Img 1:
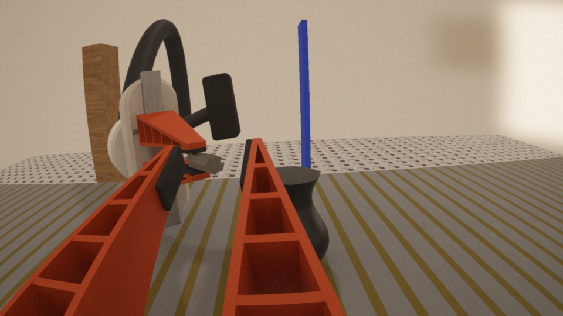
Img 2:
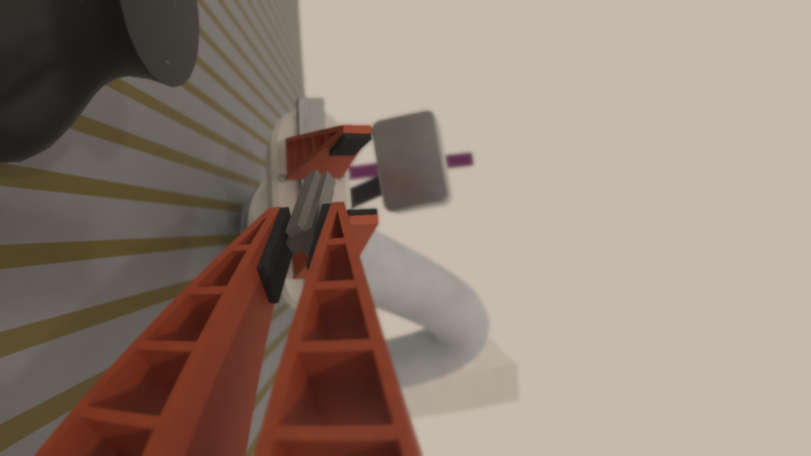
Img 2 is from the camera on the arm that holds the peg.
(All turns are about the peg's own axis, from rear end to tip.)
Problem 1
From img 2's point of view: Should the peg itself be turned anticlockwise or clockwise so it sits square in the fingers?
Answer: clockwise
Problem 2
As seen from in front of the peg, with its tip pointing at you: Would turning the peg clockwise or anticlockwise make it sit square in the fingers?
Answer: anticlockwise
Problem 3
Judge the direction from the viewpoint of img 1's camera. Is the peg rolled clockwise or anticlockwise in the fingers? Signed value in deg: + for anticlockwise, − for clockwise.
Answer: -27
